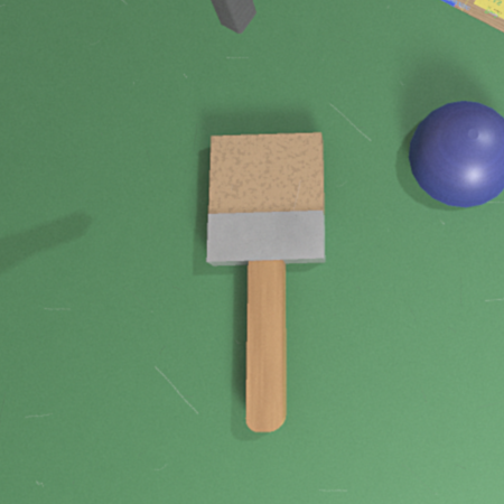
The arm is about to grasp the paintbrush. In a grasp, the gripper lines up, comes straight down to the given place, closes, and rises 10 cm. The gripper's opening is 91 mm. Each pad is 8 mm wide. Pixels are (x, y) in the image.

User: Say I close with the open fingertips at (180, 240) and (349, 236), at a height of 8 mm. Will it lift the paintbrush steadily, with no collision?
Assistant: Yes.
